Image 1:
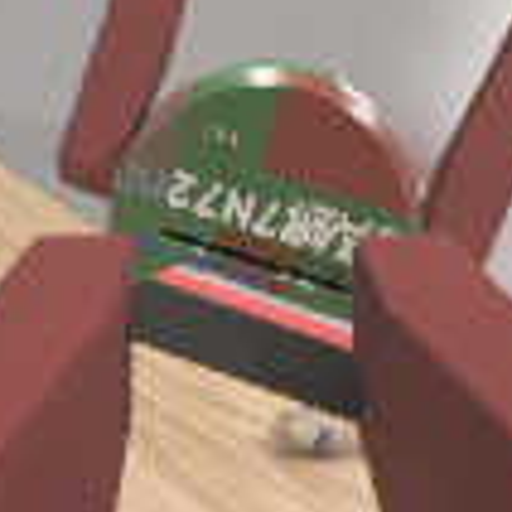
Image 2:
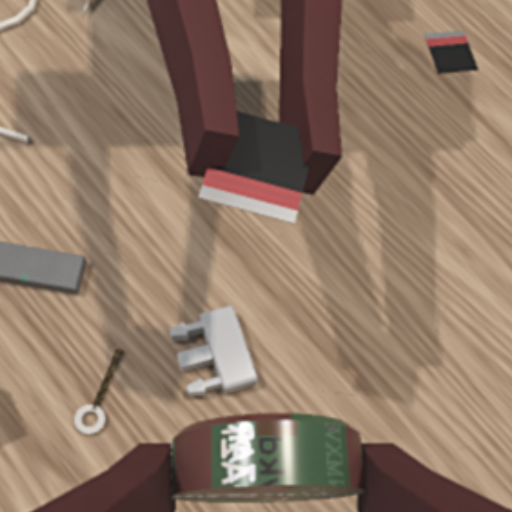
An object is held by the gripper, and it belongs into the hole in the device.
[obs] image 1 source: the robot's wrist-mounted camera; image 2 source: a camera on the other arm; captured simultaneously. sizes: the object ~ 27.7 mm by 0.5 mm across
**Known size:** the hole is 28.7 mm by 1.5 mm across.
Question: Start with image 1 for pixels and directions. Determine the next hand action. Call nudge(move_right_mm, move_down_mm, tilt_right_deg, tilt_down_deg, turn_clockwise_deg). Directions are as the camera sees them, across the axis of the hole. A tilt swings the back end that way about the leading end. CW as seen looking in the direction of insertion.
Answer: nudge(-6.7, 9.6, 15, 5, 2)
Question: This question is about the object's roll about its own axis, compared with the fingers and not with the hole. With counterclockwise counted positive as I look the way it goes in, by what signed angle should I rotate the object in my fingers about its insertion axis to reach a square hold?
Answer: 16.3°
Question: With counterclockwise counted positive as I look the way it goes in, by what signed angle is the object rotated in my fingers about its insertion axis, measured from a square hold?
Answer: -16.3°
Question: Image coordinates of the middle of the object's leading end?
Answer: (296,307)
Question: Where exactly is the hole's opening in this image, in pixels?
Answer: (253,262)
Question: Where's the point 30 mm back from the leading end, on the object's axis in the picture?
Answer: (210,362)
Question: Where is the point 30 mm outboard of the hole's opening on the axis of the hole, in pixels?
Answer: (246,314)
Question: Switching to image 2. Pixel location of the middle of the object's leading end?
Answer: (246,210)
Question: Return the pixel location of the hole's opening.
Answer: (263,436)
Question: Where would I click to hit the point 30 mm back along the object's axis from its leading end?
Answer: (271,124)
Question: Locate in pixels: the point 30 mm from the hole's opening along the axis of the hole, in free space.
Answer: (259,332)
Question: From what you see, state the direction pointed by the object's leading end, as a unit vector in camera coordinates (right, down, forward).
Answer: [-0.24, 0.93, -0.27]
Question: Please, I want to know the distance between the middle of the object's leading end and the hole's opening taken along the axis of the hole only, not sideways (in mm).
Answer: 62.0 mm
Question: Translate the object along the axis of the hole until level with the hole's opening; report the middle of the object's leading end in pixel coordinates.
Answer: (252,428)
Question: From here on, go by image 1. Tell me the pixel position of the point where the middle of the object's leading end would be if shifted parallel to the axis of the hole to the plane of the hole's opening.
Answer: (298,200)
